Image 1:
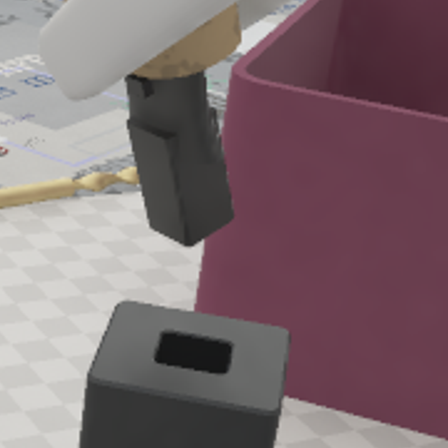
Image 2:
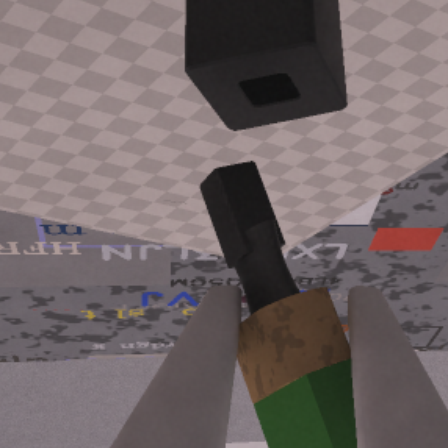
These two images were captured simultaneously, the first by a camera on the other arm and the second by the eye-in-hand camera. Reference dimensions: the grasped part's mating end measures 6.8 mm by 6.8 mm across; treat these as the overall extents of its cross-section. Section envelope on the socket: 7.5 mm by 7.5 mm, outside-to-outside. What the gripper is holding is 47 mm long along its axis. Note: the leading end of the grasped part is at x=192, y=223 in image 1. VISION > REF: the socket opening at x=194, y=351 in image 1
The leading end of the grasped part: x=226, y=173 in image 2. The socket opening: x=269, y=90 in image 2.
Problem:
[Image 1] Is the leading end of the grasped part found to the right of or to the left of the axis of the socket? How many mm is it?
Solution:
left, 2.2 mm

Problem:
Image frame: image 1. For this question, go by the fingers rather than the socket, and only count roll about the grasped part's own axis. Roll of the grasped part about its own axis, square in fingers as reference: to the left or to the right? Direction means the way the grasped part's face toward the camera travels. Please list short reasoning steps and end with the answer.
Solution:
Across its tip, its midline runs from x=168, y=239 to x=215, y=208
Square in the fingers, that would run from x=179, y=242 to x=203, y=205
So it's rolled about 26° to the left
=> left

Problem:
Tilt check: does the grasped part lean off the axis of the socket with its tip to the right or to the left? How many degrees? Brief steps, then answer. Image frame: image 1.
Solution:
Tip at x=192, y=223
10 mm back along its center line: x=176, y=142
If it were straight, that would be at x=205, y=133
The difference has a component of 27.5 px to the left
At about 9.82 px/mm, that's 27.5 / 9.82 = 2.8 mm
Its tail end leans asin(2.8 / 10) = 16° that way, so its tip points to the right
=> right, 16°

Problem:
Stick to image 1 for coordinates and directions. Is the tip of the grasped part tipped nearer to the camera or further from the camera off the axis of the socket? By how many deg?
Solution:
further, 13°

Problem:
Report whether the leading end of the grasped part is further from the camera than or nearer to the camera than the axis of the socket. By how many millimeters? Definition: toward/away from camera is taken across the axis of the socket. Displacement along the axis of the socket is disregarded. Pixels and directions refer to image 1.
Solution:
further, 8.0 mm

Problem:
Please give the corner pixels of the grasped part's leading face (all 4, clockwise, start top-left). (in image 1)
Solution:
x=147, y=228, x=194, y=198, x=237, y=218, x=189, y=250

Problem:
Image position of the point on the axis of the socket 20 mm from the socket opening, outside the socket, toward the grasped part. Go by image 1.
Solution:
x=222, y=171

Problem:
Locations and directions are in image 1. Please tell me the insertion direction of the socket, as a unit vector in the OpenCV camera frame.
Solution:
[-0.10, 0.88, 0.47]

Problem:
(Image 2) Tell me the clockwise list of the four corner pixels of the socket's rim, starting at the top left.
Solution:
x=236, y=83, x=286, y=72, x=301, y=98, x=253, y=107

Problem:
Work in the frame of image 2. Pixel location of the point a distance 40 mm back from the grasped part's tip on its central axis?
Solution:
x=323, y=437

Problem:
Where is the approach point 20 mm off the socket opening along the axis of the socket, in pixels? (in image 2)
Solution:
x=274, y=212

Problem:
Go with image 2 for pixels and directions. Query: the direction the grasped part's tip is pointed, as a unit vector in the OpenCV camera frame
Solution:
[-0.37, -0.89, 0.27]

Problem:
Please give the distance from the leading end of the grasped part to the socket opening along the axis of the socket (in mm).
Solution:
10.9 mm

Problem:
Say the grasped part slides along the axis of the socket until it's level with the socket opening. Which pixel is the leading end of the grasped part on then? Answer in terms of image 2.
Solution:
x=225, y=109

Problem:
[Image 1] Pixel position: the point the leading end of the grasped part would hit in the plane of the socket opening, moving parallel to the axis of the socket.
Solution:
x=178, y=315

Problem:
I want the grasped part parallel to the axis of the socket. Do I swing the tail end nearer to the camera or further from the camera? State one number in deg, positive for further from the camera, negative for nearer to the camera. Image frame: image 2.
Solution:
-11

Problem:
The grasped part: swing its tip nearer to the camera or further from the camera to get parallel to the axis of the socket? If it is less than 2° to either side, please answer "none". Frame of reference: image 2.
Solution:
further
